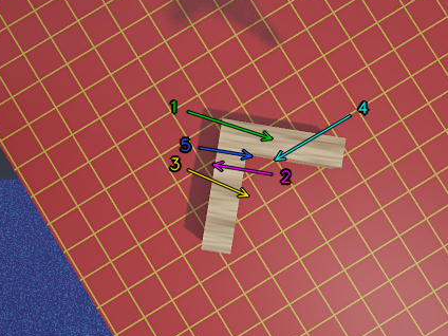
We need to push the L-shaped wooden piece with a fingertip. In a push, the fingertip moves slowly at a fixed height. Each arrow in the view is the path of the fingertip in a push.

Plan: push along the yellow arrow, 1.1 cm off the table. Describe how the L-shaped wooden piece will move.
It slides, and turns counterclockwise by about 25° (seen from above).
